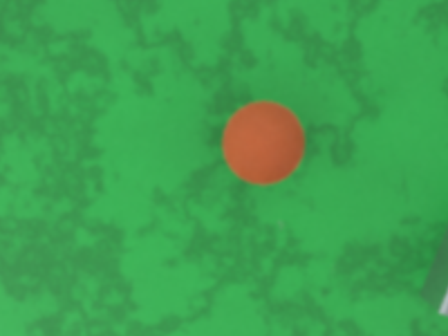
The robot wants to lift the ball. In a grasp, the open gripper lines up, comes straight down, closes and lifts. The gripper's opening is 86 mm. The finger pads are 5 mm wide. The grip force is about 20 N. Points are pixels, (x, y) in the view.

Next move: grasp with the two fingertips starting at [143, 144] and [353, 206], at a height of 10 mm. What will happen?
It slips out as the fingers close.
